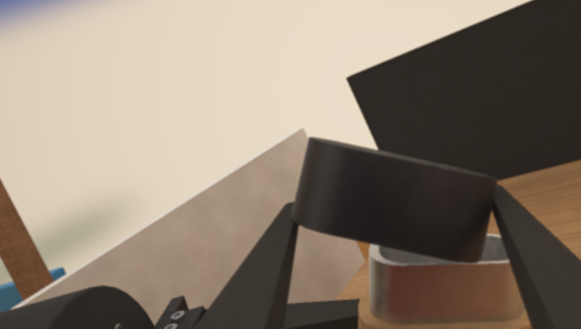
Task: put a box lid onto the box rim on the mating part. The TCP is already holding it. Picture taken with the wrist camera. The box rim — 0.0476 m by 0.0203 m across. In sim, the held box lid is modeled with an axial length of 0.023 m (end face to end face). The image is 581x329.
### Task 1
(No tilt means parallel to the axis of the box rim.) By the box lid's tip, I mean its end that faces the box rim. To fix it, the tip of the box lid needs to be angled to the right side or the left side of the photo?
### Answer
It needs to be angled to the right side.
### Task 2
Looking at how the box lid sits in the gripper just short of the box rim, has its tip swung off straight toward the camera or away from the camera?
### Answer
Its tip has swung 13.5° toward the camera.
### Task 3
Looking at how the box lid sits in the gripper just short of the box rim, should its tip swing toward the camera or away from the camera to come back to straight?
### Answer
Its tip should swing 13.5° away from the camera.
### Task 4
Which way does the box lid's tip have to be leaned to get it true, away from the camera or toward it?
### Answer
Away
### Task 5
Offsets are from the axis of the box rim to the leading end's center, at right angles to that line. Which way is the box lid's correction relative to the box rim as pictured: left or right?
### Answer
Right
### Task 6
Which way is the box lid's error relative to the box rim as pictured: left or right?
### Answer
Left
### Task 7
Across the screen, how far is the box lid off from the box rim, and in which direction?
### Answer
17.9 mm to the left
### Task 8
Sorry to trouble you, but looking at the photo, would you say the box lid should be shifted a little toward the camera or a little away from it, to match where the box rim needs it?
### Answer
away
